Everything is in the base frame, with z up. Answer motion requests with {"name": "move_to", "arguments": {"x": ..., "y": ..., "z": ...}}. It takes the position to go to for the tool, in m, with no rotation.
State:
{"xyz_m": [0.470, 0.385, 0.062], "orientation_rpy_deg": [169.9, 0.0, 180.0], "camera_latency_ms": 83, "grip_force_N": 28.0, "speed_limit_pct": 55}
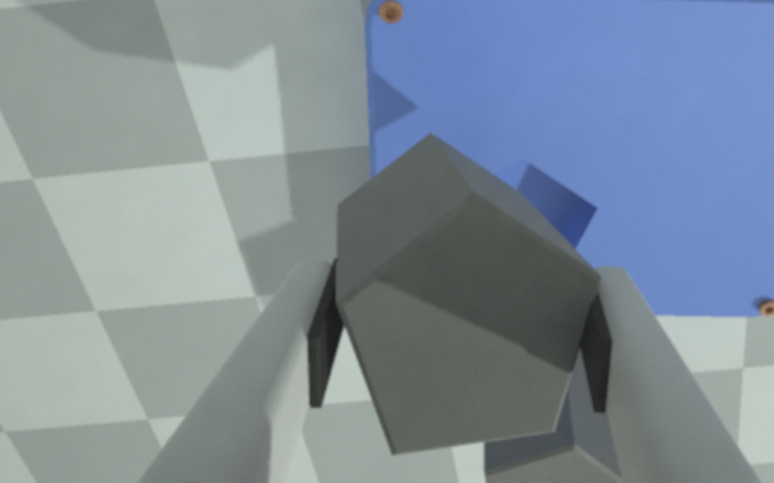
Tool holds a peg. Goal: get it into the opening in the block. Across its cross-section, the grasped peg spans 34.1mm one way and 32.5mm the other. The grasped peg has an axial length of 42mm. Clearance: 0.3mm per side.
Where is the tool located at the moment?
[0.470, 0.385, 0.062]
